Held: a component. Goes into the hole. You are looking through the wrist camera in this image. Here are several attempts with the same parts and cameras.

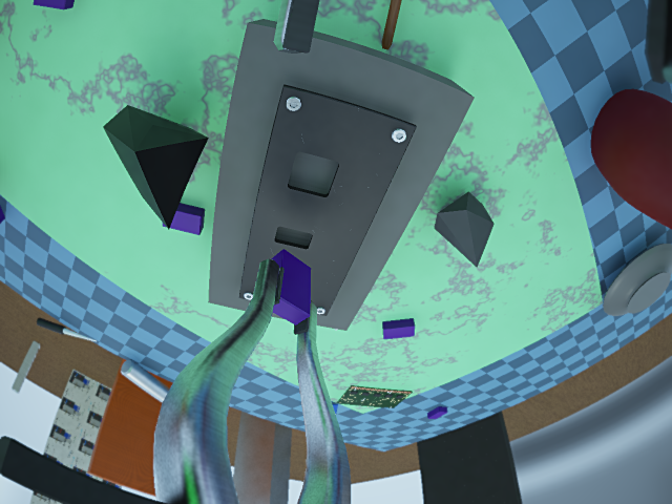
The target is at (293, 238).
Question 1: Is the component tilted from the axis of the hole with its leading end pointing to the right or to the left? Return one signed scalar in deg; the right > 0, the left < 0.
-1.8
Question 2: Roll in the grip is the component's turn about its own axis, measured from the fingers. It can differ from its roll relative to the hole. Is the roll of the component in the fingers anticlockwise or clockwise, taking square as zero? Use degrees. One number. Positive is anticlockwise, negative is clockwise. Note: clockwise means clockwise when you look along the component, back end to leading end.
14.8
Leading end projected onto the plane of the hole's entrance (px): (295, 228)

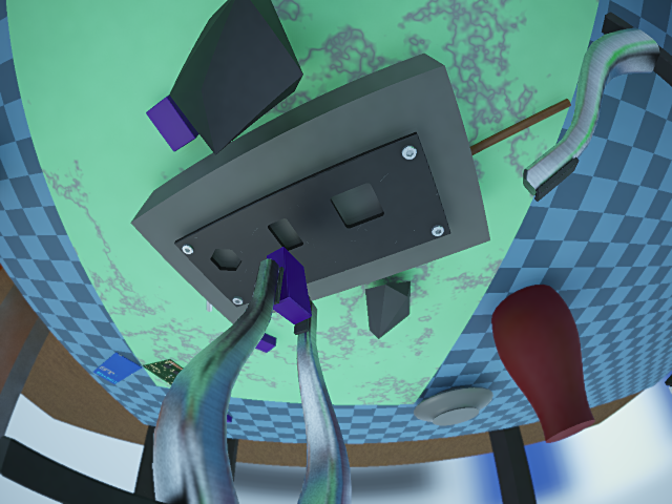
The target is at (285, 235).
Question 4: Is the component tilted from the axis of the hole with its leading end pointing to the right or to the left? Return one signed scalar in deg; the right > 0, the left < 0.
-10.6
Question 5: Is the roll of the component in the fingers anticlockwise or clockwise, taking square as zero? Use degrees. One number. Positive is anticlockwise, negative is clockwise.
0.5
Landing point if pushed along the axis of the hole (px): (289, 233)

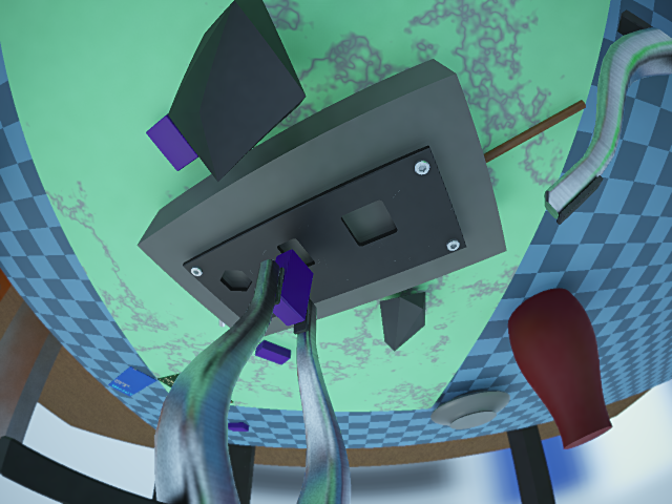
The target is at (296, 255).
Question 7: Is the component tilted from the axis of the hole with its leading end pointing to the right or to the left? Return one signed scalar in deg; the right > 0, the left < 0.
5.0
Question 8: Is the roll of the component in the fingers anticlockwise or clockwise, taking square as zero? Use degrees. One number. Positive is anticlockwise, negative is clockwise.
3.5
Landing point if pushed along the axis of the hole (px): (297, 250)

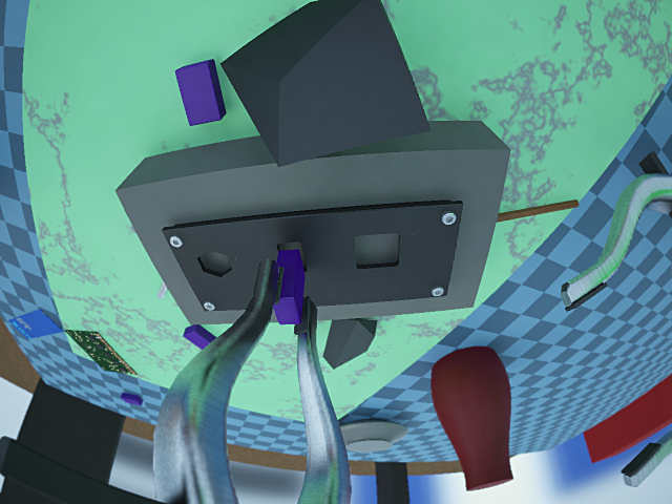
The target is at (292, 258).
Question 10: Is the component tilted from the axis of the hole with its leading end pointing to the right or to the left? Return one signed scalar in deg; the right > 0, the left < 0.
0.3
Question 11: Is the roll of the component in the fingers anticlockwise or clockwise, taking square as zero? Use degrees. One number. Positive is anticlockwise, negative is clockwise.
-22.9
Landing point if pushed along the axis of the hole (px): (292, 259)

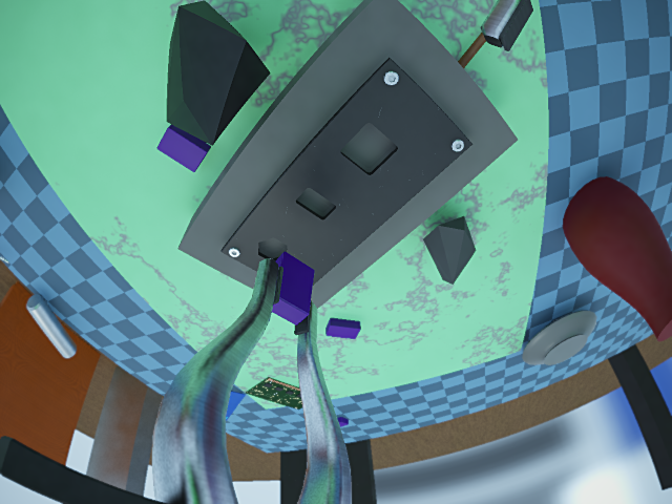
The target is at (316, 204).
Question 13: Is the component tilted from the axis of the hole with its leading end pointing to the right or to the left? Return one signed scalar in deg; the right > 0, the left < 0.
5.4
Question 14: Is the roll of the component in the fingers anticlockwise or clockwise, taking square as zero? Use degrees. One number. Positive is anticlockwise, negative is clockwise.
22.6
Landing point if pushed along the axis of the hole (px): (296, 225)

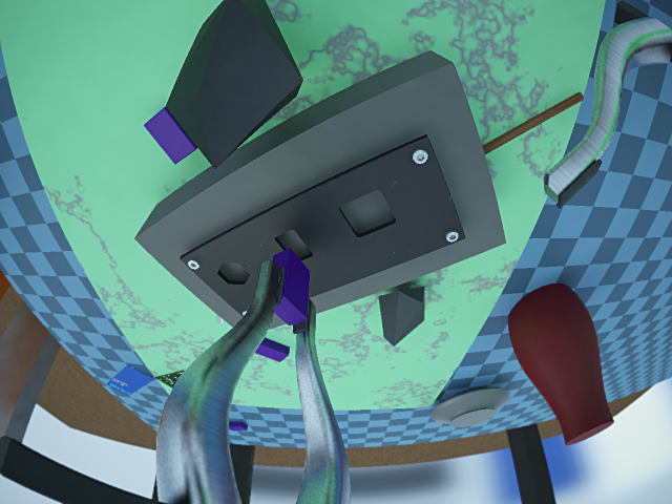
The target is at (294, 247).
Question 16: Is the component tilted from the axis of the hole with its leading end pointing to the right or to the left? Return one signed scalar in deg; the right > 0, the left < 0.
0.0
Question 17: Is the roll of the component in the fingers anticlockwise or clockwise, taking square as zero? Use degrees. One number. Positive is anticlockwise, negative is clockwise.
0.0
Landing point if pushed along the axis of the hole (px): (294, 247)

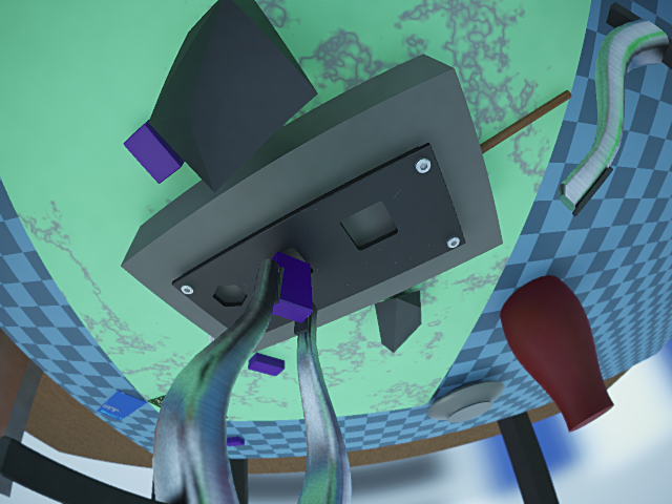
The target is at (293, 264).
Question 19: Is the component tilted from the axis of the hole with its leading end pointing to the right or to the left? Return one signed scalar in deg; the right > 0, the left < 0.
1.2
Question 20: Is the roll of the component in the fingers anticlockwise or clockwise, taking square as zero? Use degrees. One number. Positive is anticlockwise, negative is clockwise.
29.3
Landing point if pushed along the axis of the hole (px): (289, 263)

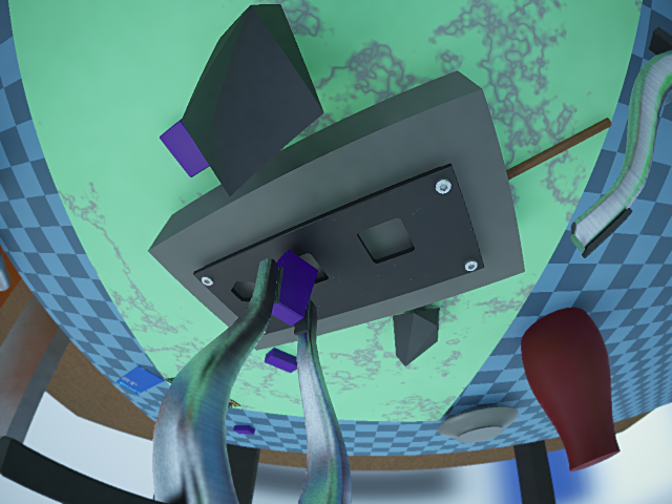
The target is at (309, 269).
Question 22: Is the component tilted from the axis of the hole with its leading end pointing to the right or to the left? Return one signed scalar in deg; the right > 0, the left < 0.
7.1
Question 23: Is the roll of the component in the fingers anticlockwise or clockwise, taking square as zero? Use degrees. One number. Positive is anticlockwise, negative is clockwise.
23.6
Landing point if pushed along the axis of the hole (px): (299, 260)
